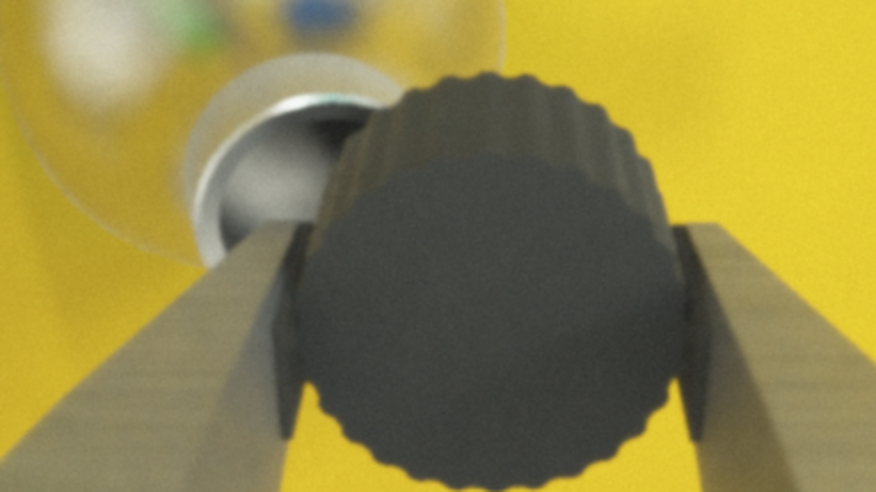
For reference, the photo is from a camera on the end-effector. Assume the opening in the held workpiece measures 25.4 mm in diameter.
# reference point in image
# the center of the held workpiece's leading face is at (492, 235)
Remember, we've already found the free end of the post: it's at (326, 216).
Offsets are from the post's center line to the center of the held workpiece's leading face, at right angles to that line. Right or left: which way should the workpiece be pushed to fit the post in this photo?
It should be pushed to the left.
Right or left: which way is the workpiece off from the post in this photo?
It's off to the right.
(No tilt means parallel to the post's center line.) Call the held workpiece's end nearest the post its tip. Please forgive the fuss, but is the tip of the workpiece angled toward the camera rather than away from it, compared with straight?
No
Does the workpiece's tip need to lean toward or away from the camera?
It needs to lean toward the camera.
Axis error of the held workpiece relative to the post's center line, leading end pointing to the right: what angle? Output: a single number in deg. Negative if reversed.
14.0
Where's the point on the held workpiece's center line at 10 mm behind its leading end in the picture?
(491, 290)
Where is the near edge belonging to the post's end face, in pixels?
(274, 114)
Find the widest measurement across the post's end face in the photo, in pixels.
251 px
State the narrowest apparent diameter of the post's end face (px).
216 px
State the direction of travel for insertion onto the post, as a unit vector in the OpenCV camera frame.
[-0.28, -0.51, 0.82]
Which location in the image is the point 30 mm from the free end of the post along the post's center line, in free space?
(398, 409)
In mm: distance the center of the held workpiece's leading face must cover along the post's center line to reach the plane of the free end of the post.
7.9 mm
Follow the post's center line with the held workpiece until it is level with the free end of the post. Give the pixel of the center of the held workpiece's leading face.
(468, 194)
